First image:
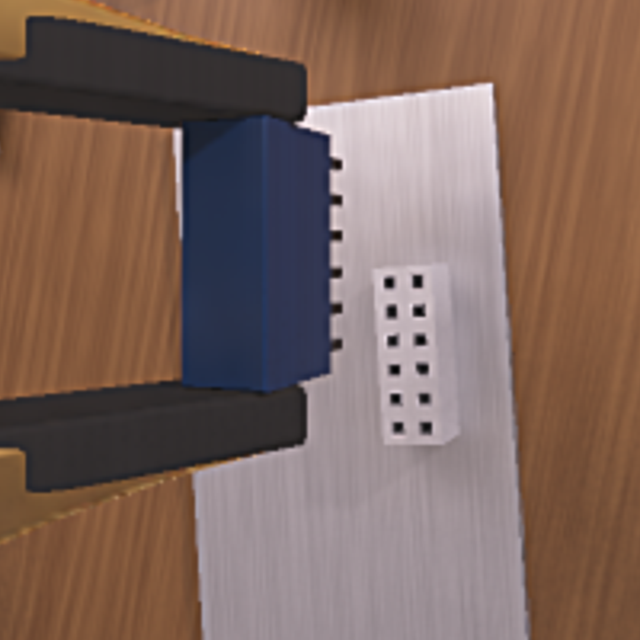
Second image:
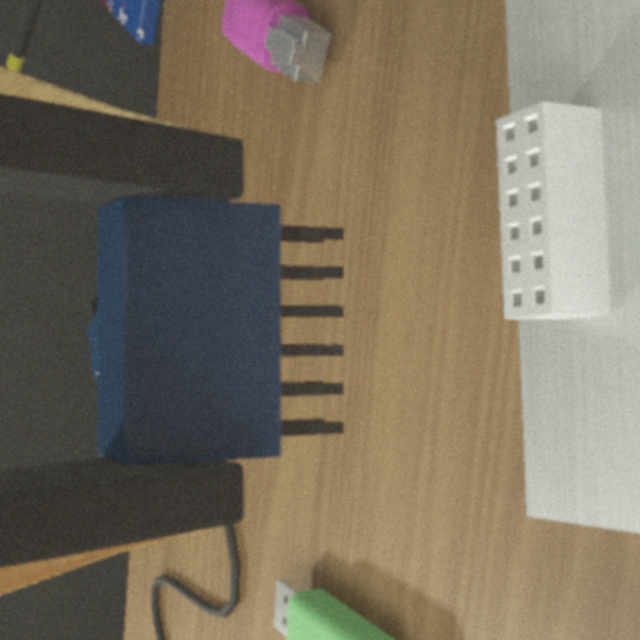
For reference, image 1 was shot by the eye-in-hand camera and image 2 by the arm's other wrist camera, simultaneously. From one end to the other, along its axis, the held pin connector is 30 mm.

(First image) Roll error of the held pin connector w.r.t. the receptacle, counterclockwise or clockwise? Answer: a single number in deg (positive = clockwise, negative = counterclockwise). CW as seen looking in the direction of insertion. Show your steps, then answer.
Across its leading end, its midline runs from (321, 348) to (321, 160)
Matched to the receptacle, that would run from (327, 348) to (315, 160)
So it's rolled about 4° clockwise
So: 4
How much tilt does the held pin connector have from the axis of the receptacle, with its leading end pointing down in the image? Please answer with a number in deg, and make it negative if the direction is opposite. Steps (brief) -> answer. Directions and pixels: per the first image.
Leading end at (321, 254)
30 mm back along its center line: (223, 254)
If it were straight, that would be at (222, 254)
The difference has a component of 0.0 px down in the image
At about 8.6 px/mm, that's 0.0 / 8.6 = 0.0 mm
Its rear end leans asin(0.0 / 30) = 0° that way
So: 0
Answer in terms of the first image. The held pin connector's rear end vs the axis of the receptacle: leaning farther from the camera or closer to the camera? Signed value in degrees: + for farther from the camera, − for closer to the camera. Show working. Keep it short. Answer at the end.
If it were straight, the held pin connector would be seen about 23° from end-on
It's seen about 22° from end-on
Its rear end leans 23 - 22 = 1° closer to the camera, so its leading end points farther from the camera
So: -1
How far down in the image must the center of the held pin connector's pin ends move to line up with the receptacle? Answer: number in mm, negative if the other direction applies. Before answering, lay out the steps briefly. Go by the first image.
Leading end at (321, 254), receptacle at (406, 355)
Gap along the axis ≈ 33.9 mm
Pushed straight in, it lands at (396, 254)
Its miss has a component of 102.0 px up in the image
Scale that way ≈ 5.75 px/mm
Offset = 102.0 / 5.75 = 17.7 mm
So: 17.7
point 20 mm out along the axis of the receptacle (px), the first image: (367, 367)
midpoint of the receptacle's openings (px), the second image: (523, 213)
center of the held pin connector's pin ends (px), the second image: (331, 330)
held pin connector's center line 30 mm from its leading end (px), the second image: (114, 330)
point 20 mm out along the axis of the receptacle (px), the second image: (410, 205)
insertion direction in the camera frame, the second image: [0.91, 0.00, 0.42]
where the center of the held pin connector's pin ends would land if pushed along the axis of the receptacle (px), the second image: (531, 330)
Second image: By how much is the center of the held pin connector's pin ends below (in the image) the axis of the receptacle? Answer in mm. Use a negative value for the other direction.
17.5
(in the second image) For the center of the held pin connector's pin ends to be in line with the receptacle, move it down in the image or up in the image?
up
